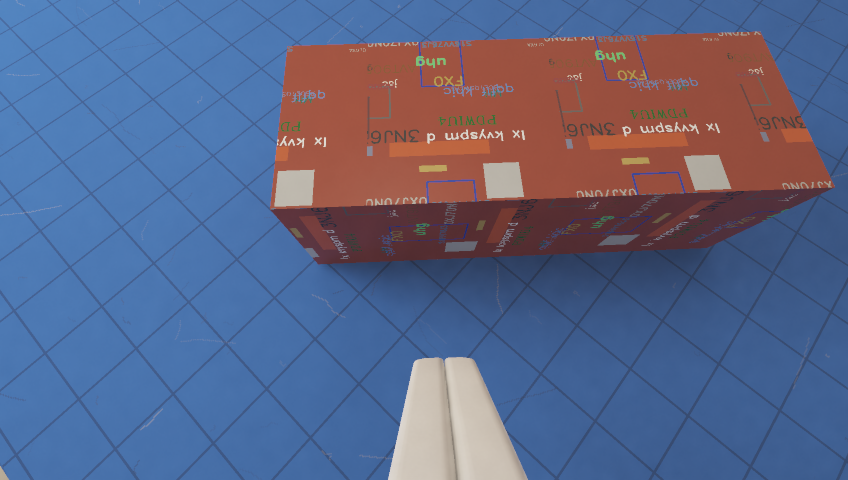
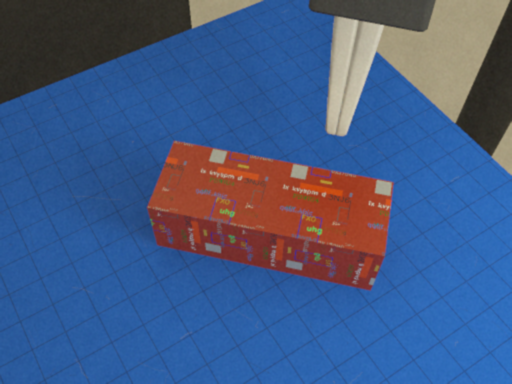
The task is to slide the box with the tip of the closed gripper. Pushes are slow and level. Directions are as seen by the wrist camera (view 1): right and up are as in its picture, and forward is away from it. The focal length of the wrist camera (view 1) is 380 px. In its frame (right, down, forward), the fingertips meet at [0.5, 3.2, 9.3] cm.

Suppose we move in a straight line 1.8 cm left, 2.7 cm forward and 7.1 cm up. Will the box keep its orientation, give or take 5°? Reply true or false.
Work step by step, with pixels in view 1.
The push goes from [443, 371] to [381, 115].
In view 1, it goes mostly up.
The center of mass is at [520, 157]. Projected to the push's height, it's at [530, 134].
The push's line passes left of the center of mass.
Pushing up, left of the center of mass, turns it clockwise.
Answer: false
